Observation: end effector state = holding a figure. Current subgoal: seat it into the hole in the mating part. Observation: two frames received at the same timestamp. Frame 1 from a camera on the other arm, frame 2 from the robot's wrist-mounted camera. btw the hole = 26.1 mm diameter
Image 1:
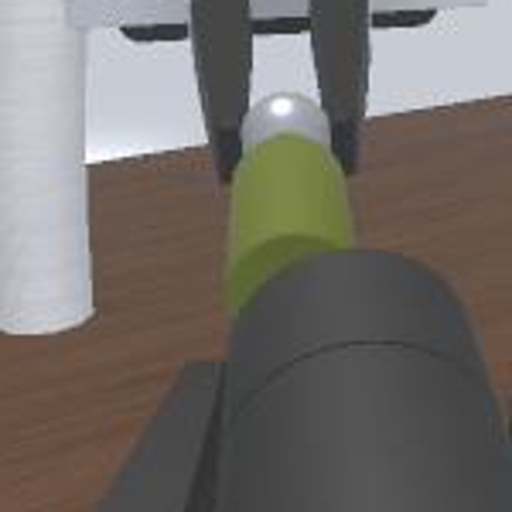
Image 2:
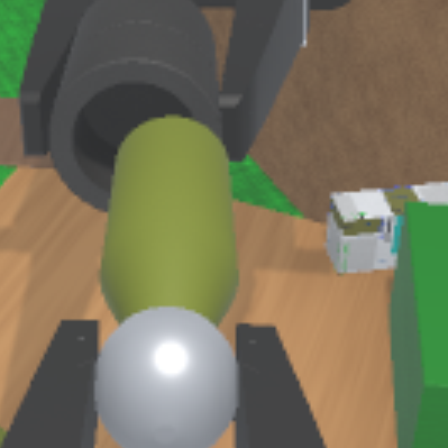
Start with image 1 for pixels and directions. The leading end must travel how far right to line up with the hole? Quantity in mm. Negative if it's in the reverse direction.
+7.6
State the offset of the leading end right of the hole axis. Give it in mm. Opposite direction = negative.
-7.6
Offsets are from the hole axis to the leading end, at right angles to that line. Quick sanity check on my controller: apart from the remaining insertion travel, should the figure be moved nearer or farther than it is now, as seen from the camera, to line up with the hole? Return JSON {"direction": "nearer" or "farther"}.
{"direction": "farther"}
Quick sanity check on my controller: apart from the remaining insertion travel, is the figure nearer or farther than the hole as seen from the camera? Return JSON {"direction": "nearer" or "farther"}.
{"direction": "nearer"}
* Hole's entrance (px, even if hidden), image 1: (351, 357)
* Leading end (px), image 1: (294, 294)
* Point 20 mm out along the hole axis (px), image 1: (341, 283)
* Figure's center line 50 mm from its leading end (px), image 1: (287, 160)
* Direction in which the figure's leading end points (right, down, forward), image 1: [0.10, 0.30, -0.95]
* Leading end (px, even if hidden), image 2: (172, 167)
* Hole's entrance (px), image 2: (135, 141)
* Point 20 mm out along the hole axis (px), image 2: (130, 187)
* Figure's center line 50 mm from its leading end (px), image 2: (168, 327)
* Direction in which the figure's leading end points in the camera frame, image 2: [0.00, -0.30, 0.95]
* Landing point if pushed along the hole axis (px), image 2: (173, 133)
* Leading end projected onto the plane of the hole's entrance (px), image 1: (296, 351)
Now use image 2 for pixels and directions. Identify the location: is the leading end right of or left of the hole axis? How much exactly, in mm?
Right, 7.6 mm
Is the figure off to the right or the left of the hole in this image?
The right
